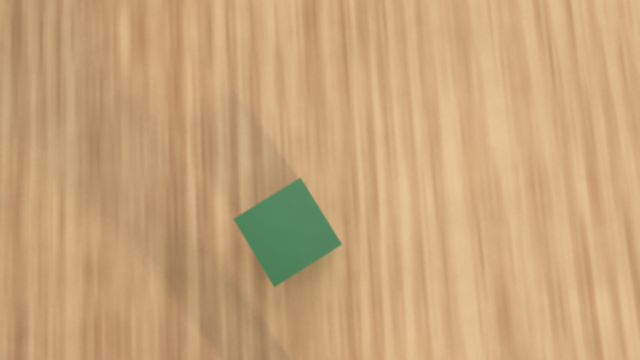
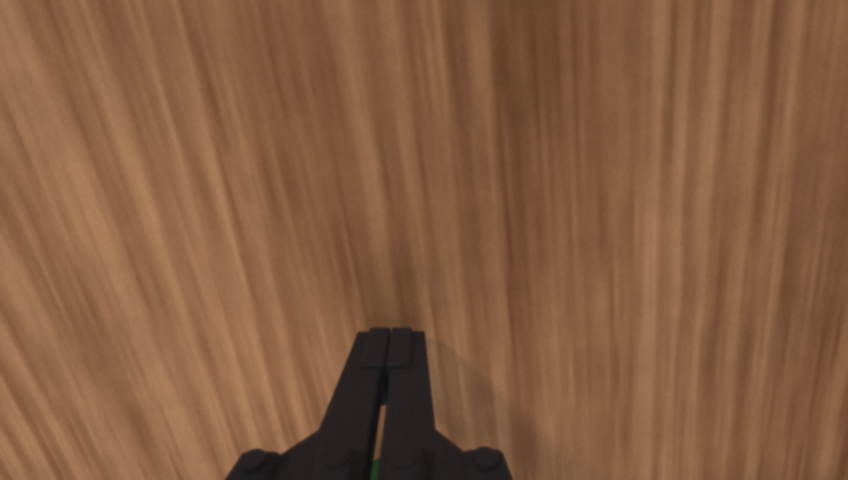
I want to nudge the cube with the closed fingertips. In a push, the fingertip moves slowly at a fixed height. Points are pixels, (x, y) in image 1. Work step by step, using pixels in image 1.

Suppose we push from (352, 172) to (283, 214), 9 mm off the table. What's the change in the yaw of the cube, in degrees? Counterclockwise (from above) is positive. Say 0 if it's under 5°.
Center of mass: (290, 231)
Looking along the push, its line passes 7 mm right of the center of mass.
Pushing on the right turns it counterclockwise.
Answer: 52
